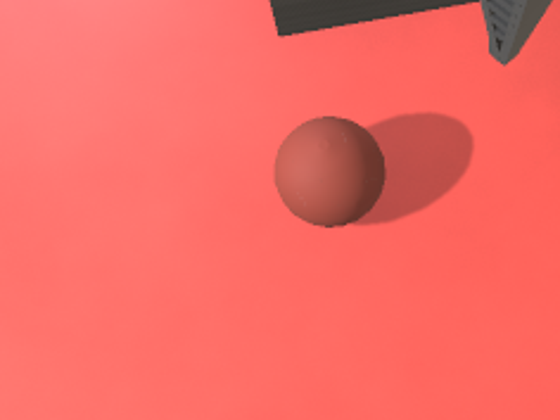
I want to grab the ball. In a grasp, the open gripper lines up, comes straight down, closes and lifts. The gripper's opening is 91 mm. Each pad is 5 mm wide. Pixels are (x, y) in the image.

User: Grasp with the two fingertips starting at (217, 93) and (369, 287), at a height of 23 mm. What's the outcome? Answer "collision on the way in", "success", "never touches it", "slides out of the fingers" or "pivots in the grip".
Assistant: slides out of the fingers
